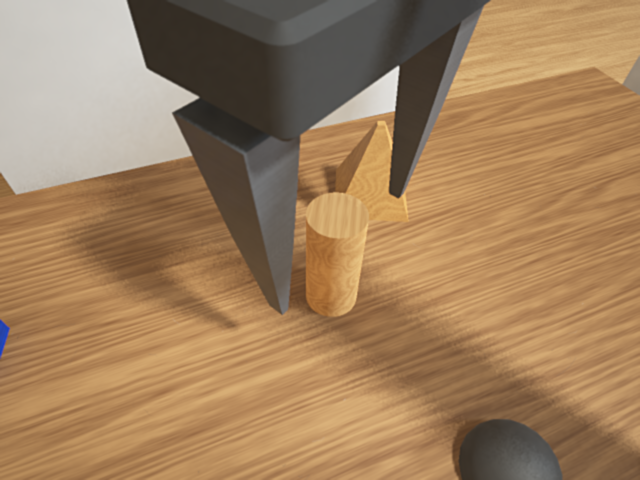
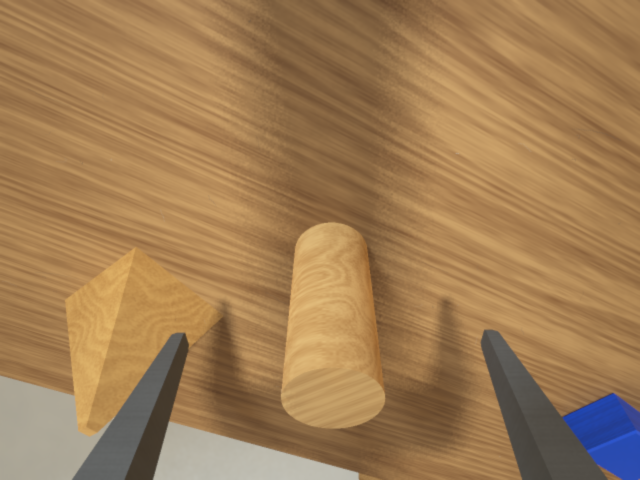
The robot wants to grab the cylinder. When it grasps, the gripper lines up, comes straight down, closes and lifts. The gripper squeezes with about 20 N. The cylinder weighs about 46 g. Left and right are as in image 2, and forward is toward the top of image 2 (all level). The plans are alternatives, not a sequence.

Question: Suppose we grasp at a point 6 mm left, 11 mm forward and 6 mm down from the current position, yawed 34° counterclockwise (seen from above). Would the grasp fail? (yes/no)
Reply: yes

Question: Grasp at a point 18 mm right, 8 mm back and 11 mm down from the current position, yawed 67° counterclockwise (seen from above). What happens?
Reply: It slips out as the fingers close.

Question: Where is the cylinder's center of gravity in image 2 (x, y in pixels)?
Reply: (331, 312)

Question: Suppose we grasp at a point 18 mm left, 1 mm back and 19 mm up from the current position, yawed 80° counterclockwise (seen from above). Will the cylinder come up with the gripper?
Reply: No

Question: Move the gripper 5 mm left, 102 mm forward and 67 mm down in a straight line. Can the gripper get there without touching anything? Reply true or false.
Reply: false

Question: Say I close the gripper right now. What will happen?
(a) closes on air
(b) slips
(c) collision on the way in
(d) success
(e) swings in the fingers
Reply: d

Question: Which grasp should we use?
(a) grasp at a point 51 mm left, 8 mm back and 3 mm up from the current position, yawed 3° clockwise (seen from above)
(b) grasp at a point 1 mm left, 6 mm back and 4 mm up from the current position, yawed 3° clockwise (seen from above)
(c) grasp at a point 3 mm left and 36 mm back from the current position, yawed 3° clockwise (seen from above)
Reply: (b)

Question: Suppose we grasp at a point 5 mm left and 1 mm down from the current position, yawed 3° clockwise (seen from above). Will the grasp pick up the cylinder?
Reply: Yes

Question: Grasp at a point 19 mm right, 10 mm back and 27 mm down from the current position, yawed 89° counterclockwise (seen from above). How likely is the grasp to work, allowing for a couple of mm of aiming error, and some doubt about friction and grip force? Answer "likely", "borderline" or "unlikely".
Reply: unlikely

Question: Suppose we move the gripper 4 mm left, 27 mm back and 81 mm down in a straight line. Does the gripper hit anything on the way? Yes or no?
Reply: Yes

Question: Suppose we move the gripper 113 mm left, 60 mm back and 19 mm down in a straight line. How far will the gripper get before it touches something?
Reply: About 43 mm
